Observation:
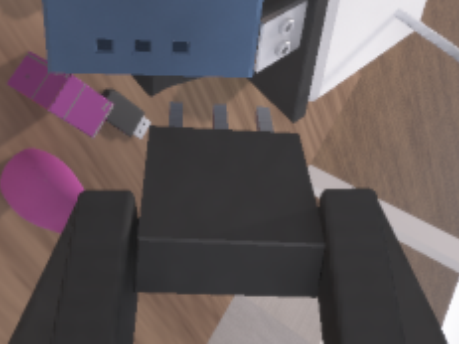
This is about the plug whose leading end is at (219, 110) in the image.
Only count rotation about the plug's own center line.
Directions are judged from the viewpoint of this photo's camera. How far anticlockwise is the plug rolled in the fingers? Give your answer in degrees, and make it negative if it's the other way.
-6
